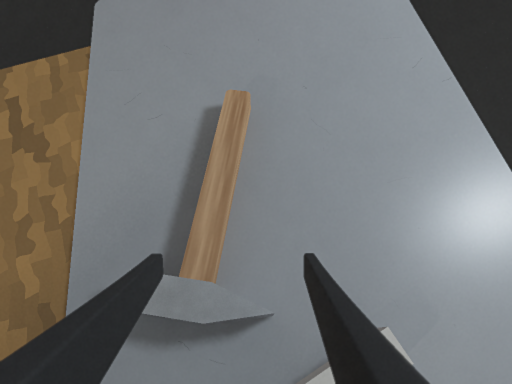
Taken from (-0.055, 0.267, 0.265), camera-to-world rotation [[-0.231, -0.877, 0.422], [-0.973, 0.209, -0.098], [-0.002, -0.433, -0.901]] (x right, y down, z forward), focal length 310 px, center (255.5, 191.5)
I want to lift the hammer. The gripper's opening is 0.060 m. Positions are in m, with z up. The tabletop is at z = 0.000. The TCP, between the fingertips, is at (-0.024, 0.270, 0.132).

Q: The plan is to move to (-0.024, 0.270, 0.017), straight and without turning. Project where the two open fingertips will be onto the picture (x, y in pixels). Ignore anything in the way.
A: (204, 298) and (282, 298)

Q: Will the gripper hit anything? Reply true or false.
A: true

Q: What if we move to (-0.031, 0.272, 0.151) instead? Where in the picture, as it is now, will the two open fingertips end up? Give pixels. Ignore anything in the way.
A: (145, 273) and (311, 273)

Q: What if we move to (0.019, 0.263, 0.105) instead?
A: (181, 198) and (287, 198)

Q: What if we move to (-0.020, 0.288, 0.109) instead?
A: (139, 275) and (261, 275)

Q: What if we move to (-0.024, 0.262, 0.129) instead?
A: (184, 261) and (321, 261)

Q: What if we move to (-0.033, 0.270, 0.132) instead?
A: (165, 284) and (310, 284)

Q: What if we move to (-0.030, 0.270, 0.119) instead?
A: (171, 283) and (303, 283)

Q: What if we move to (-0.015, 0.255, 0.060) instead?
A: (214, 271) and (306, 271)

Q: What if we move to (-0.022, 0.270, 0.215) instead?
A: (42, 155) and (359, 155)
